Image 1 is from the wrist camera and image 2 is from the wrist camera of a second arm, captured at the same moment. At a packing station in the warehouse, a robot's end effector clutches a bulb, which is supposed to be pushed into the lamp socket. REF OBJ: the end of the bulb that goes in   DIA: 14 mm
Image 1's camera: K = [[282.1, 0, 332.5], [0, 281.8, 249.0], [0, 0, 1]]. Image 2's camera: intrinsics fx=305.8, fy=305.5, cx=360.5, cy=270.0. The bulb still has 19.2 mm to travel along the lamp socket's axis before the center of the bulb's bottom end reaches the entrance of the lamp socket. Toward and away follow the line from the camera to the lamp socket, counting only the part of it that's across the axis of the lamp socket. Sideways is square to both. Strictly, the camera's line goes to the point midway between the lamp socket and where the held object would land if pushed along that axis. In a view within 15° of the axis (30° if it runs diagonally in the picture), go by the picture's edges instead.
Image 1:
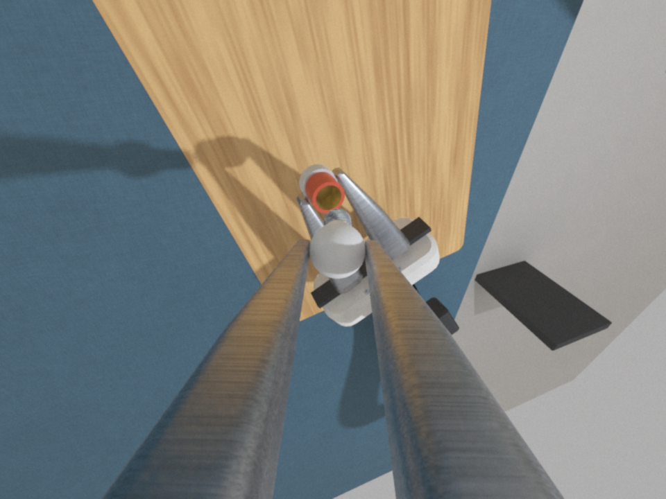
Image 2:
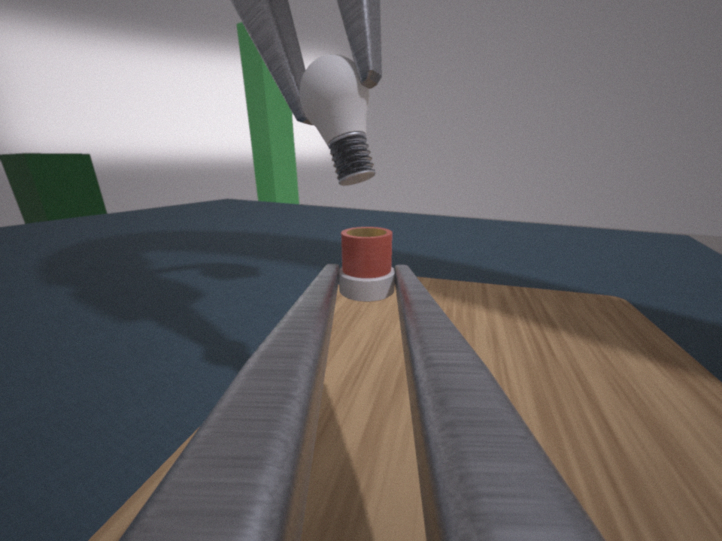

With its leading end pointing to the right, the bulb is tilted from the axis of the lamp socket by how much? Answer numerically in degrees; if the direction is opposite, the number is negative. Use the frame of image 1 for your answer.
15
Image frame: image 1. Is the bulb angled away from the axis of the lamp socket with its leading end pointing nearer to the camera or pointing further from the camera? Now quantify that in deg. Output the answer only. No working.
further, 16°
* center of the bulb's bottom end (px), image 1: [337, 220]
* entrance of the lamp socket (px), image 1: [328, 198]
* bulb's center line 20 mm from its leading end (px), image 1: [337, 239]
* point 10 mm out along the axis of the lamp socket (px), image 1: [335, 206]
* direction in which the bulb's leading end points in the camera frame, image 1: [0.02, -0.53, 0.85]
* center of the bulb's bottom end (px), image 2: [357, 179]
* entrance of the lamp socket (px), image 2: [366, 232]
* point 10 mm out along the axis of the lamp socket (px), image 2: [366, 205]
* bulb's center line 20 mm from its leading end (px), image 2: [341, 123]
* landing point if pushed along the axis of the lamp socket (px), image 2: [358, 233]
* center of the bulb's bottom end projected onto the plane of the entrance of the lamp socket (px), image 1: [325, 203]
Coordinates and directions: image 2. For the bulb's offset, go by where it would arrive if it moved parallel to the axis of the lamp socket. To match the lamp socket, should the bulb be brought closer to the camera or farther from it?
Farther
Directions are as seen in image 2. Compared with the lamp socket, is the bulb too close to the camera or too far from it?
Too close
